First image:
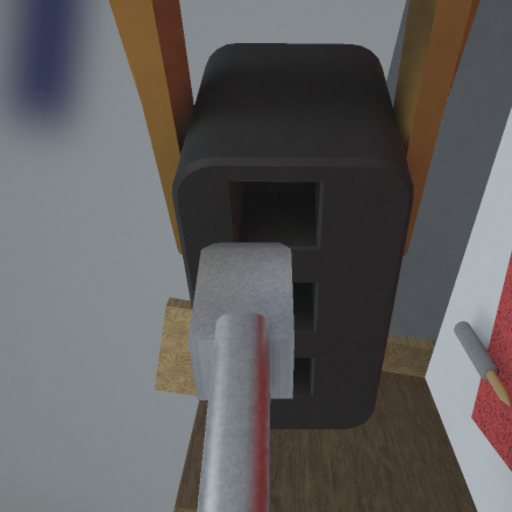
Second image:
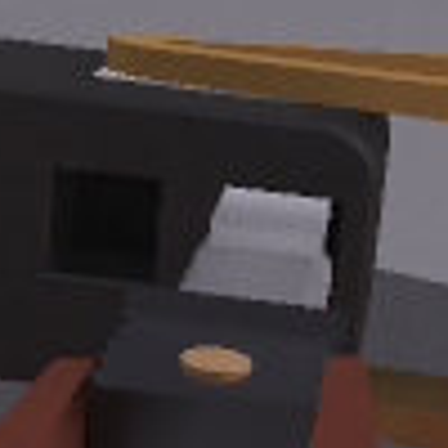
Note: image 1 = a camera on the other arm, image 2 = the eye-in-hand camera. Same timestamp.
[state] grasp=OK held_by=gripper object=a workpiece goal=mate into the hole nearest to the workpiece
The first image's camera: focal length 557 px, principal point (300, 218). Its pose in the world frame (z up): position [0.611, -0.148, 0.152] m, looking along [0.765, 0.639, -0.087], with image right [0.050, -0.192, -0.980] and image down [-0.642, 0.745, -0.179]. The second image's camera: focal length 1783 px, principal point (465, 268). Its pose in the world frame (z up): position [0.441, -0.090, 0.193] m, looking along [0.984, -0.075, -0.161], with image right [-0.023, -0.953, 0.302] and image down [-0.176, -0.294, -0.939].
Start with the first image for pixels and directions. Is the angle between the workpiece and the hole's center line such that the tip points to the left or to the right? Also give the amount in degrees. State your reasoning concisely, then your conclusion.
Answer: Tip at (248, 265)
30 mm back along its center line: (240, 439)
If it were straight, that would be at (232, 442)
The difference has a component of 7.7 px to the right
At about 8.26 px/mm, that's 7.7 / 8.26 = 0.9 mm
Its tail end leans asin(0.9 / 30) = 2° that way, so its tip points to the left
Answer: 2 deg left
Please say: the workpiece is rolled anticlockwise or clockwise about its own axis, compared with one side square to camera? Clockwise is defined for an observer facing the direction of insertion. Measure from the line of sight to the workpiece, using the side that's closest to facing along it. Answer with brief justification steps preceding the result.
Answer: Across its tip, its midline runs from (217, 266) to (279, 265)
Square to the camera, that would run from (217, 264) to (279, 267)
So it's rolled about 4° anticlockwise
Answer: anticlockwise
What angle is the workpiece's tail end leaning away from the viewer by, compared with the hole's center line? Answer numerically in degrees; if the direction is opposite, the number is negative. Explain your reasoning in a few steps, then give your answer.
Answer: If it were straight, the workpiece would be seen about 46° from end-on
It's seen about 44° from end-on
Its tail end leans 46 - 44 = 2° toward the viewer, so its tip points away from the viewer
Answer: -2
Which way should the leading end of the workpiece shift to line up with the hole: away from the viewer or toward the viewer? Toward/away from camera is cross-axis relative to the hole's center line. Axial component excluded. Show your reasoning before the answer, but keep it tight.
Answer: The first image: tip at (248, 265), hole at (276, 217)
The second image: tip at (274, 237), hole at (283, 249)
Let g be the gap along the axis, d the offset away from the first image's camera, and s the offset to the right in the first image
s ≈ -4.2 mm
In the first image it looks 8.1 mm out along the axis: 0.65 g + 0.76 d + 0.02 s = 8.1
In the second image it looks -1.6 mm across the axis (right is positive): -0.98 d + 0.21 s = -1.6
Solving: g = 11.7 mm, d = 0.7 mm
Answer: toward
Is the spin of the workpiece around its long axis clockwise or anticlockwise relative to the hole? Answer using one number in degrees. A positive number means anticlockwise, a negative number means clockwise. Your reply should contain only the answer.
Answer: -1
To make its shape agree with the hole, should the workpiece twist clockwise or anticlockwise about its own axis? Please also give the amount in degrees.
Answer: 1 deg anticlockwise
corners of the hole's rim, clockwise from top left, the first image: (231, 183), (320, 184), (317, 248), (237, 247)
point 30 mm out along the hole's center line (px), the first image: (270, 359)
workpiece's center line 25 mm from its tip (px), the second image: (257, 288)
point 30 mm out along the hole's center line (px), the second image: (260, 303)
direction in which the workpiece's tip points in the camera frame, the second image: [-0.02, -0.26, 0.96]
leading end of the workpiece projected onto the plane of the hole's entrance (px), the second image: (283, 219)
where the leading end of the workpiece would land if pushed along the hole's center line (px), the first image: (252, 219)
